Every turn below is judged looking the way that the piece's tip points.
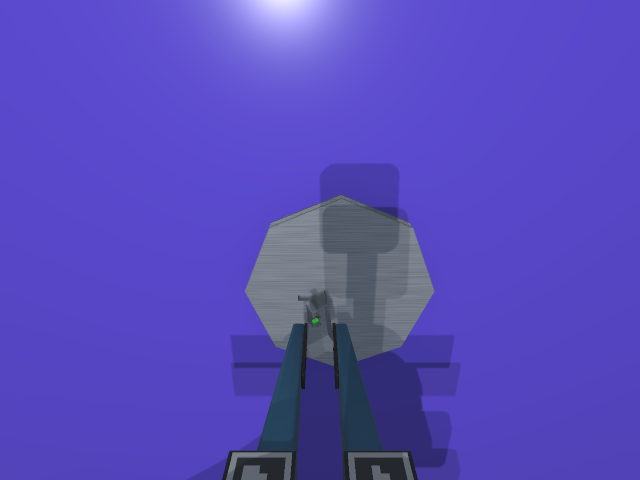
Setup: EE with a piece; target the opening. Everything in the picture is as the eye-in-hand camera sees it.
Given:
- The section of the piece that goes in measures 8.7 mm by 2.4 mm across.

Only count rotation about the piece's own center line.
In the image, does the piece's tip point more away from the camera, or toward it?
away
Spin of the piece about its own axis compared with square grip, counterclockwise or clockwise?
counterclockwise
